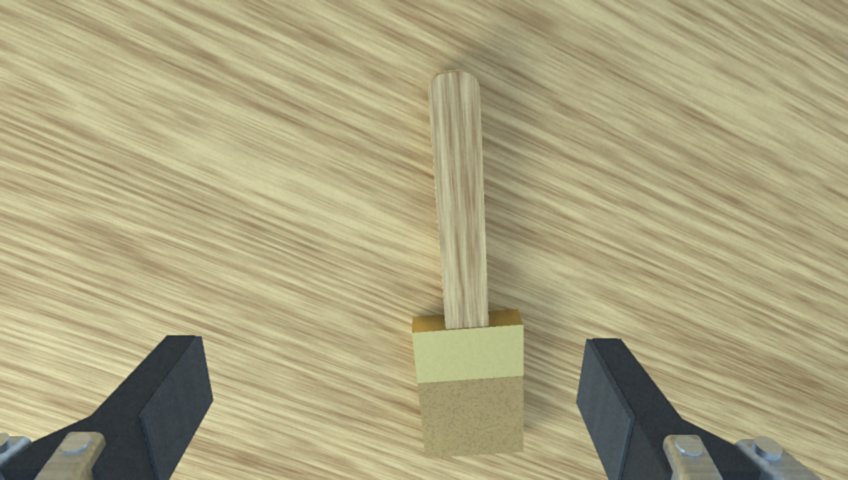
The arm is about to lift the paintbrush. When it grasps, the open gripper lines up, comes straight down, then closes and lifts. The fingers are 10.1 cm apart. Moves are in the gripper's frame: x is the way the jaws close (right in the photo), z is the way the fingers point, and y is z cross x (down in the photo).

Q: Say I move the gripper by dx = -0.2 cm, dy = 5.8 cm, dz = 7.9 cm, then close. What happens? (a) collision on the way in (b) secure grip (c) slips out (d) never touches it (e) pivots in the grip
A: a
